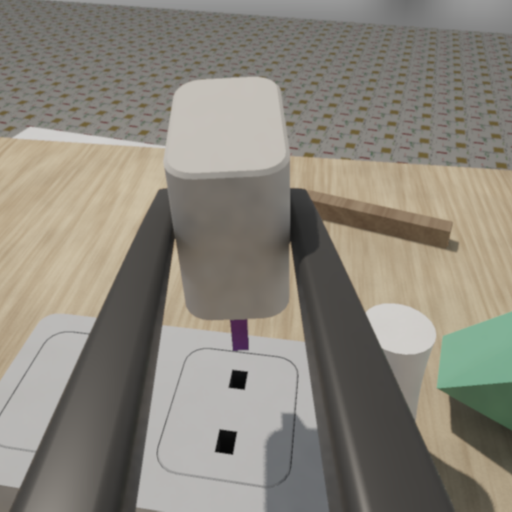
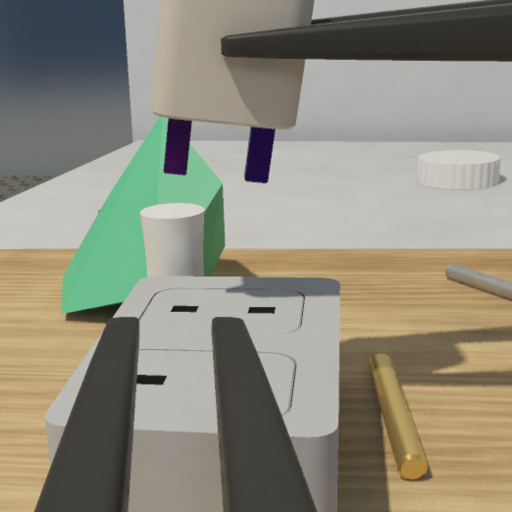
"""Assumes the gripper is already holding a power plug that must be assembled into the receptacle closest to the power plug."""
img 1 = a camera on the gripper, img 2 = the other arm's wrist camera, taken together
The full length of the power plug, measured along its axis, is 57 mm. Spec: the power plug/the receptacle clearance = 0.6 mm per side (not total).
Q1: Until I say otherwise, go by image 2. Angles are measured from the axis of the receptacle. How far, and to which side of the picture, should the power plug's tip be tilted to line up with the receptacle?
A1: 8.5° to the right

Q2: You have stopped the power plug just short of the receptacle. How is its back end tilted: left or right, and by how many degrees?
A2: Right, 8.5°

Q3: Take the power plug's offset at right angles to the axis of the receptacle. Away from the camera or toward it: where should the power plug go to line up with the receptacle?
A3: Toward it

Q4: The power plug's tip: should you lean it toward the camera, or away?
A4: toward

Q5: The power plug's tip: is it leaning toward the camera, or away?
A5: away

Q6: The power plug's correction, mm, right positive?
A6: 1 mm

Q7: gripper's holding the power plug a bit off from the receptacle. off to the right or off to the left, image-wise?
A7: to the left
